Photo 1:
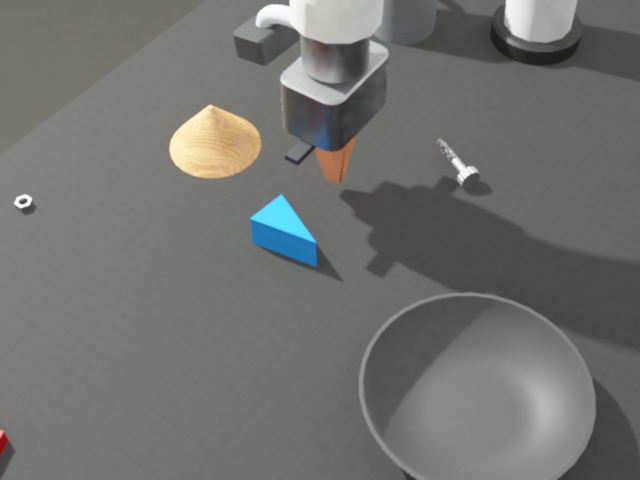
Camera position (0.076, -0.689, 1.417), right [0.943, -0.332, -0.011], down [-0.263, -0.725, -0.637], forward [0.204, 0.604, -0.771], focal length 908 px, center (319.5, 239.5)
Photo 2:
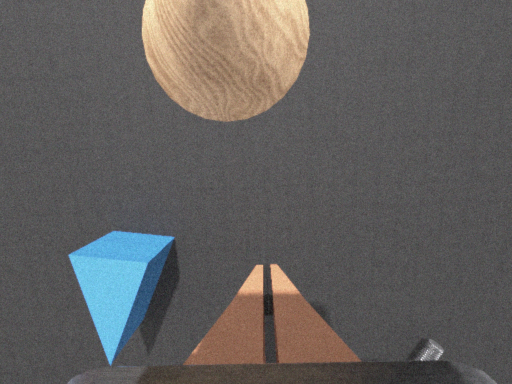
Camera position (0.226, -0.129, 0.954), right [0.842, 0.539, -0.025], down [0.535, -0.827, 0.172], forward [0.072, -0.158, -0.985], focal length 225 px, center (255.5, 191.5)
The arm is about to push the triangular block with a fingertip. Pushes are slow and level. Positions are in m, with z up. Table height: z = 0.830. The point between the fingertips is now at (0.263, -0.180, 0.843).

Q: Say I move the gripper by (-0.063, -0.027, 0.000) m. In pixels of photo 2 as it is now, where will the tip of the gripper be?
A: (139, 253)

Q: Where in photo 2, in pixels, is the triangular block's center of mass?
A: (128, 278)

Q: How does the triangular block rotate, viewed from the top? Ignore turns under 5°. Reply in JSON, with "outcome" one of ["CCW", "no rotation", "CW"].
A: {"outcome": "CCW"}

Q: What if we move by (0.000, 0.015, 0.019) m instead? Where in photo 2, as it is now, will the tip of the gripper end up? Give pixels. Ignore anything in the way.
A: (287, 269)
